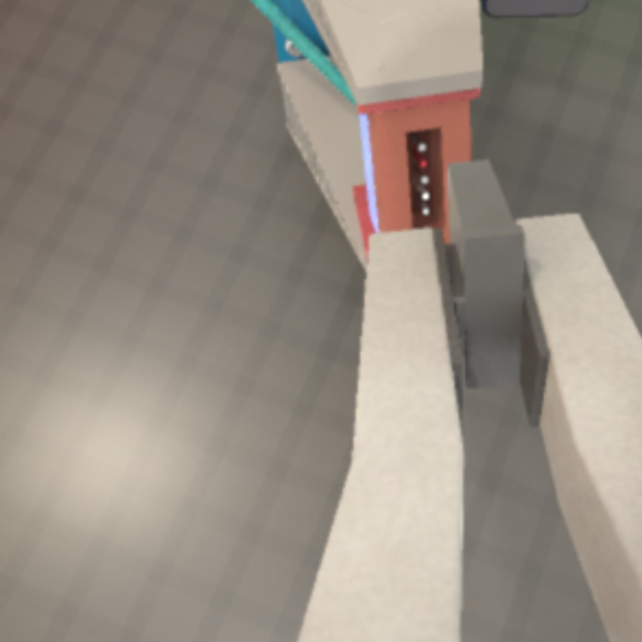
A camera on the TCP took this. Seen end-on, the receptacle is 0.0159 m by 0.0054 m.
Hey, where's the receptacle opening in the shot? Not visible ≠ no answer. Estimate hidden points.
(426, 183)
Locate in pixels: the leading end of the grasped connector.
(468, 221)
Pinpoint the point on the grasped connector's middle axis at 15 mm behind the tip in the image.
(482, 274)
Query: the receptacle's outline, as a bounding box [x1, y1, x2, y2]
[405, 126, 445, 234]
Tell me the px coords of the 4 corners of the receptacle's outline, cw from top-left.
(405, 132), (441, 126), (445, 229), (412, 234)
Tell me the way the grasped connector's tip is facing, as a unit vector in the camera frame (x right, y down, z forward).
[0.03, -0.59, 0.81]
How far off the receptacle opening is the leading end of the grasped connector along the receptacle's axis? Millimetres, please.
20.3 mm
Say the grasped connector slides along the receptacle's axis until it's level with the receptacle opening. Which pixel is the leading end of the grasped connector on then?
(435, 176)
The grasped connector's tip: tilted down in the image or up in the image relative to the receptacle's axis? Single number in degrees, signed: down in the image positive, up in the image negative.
-2.5
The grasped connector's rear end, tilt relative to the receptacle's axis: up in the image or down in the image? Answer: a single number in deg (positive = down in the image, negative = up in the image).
2.5
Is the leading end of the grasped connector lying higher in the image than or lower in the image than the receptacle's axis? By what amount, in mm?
0.9 mm higher
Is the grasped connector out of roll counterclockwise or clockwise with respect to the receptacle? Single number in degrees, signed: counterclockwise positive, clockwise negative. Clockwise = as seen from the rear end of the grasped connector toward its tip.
0.0
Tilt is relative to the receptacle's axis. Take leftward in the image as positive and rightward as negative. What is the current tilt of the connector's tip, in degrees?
-8.5°
